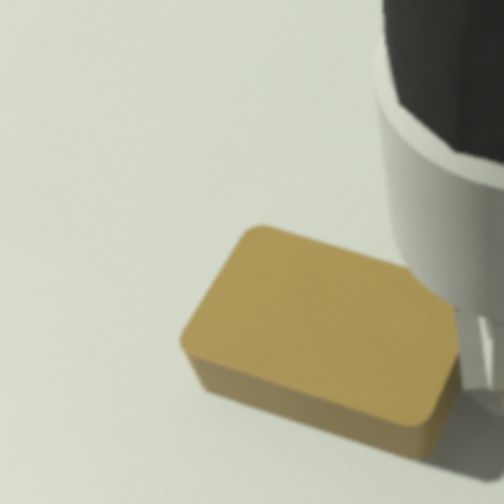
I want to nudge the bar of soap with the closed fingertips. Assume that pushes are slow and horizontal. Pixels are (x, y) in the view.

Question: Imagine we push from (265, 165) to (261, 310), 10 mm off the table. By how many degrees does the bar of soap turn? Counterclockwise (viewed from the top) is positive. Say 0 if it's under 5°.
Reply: 25

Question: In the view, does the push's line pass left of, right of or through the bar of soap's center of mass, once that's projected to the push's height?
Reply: Left of it

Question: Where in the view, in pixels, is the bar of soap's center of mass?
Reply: (336, 339)

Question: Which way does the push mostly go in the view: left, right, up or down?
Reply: down
